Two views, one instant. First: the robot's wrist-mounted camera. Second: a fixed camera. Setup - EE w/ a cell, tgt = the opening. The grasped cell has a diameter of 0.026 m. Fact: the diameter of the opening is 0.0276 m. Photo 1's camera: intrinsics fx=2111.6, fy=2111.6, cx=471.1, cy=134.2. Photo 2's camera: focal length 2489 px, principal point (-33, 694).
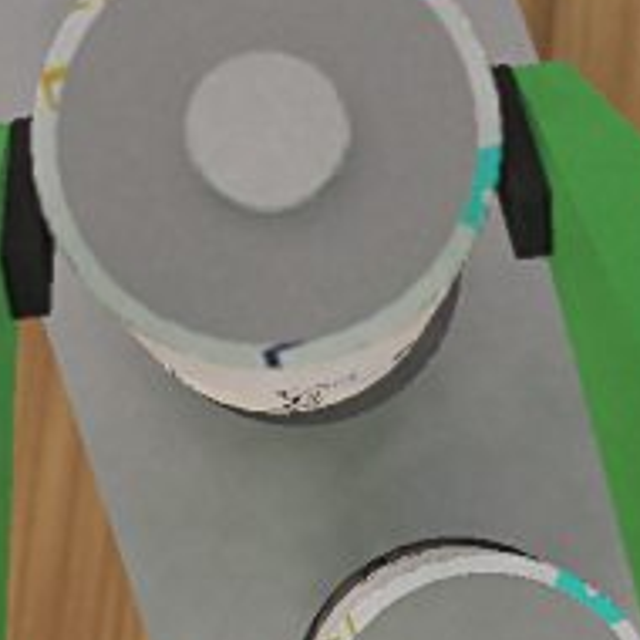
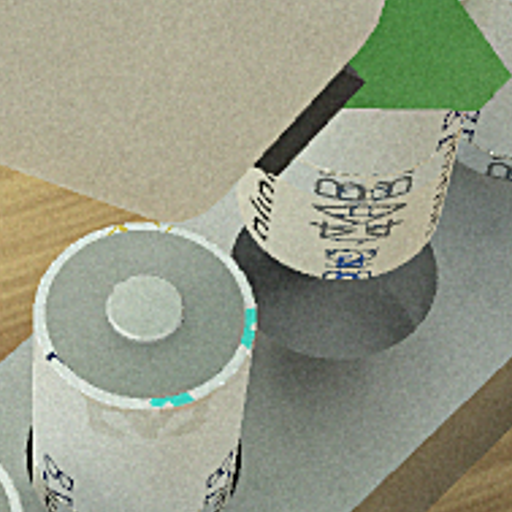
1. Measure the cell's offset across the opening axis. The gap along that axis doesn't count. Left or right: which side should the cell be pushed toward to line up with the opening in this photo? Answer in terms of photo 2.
right
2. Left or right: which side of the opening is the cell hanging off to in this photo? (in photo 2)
left
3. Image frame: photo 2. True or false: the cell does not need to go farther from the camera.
True
